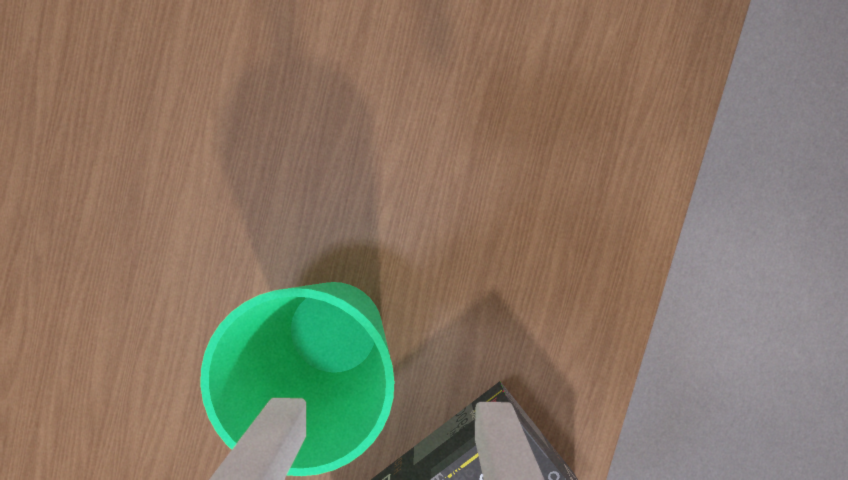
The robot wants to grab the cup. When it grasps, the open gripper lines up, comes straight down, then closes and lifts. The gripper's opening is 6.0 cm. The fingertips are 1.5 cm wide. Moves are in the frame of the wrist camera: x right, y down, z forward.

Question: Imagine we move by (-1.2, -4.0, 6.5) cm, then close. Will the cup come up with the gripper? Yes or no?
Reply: No

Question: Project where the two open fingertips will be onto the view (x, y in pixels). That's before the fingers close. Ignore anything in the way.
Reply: (315, 286) and (437, 289)

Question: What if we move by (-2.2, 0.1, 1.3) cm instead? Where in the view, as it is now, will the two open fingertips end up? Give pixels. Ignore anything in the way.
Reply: (258, 408) and (415, 411)

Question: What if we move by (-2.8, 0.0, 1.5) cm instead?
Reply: (242, 404) and (397, 407)

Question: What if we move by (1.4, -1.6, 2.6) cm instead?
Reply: (355, 354) and (501, 357)

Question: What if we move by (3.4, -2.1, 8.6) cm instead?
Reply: (409, 319) and (520, 322)
